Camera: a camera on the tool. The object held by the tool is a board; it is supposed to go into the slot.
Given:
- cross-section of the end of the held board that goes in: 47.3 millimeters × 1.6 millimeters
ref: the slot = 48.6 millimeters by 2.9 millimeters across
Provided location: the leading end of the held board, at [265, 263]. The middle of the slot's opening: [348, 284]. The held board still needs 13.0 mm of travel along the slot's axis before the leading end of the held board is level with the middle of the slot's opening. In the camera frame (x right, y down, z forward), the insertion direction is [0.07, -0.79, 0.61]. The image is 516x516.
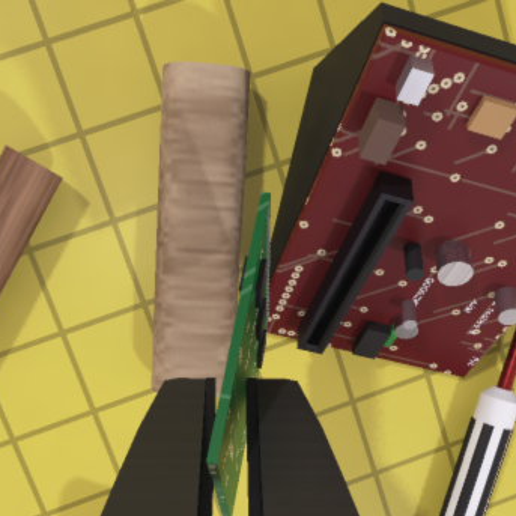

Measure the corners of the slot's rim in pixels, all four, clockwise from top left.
[387, 202], [400, 206], [317, 348], [306, 345]
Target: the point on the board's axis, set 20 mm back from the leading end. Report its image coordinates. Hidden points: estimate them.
[248, 356]
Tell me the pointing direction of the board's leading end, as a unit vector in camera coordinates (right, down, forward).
[0.18, -0.91, 0.37]
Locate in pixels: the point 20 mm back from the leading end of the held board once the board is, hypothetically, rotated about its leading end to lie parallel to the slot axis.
[260, 342]
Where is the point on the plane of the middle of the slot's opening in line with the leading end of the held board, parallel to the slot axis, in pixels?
[268, 219]
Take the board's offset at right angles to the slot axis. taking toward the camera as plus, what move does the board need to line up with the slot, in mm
-19.3 mm
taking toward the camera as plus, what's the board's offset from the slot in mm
+19.3 mm
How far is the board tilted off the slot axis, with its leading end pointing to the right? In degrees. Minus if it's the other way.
7
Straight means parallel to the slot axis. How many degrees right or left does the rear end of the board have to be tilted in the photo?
7° right.
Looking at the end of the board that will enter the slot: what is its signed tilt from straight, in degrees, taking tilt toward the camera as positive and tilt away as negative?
15°
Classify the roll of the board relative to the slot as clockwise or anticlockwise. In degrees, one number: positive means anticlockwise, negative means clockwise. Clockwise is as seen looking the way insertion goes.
15
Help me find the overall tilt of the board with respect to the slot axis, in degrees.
16°
